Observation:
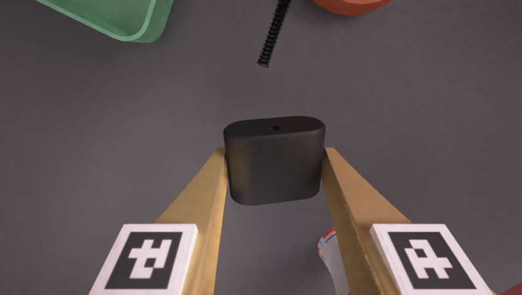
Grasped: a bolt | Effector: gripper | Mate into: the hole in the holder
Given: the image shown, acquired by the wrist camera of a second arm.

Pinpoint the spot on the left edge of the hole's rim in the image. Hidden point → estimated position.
(267, 128)

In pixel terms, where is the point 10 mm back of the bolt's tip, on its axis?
(274, 30)

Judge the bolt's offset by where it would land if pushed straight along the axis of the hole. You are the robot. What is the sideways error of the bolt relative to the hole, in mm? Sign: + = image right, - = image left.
-3.3 mm

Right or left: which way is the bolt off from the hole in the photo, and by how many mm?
Left, 3.3 mm

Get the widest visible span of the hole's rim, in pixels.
13

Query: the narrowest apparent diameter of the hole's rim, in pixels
5

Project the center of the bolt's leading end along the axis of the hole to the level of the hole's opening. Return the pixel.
(264, 127)

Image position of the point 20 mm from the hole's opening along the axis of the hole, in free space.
(273, 65)

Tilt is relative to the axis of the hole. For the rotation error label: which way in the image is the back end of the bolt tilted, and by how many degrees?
Right, 22°

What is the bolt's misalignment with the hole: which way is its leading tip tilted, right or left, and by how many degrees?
Left, 22 degrees

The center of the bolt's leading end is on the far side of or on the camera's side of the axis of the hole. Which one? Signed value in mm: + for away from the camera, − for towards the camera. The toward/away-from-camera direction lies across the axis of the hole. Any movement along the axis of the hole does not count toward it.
0.9

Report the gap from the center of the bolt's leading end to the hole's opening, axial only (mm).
20.1

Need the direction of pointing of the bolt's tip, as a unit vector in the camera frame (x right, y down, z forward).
[-0.34, 0.83, 0.45]

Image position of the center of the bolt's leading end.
(262, 65)

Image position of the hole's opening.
(273, 128)

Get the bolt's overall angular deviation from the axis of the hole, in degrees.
22
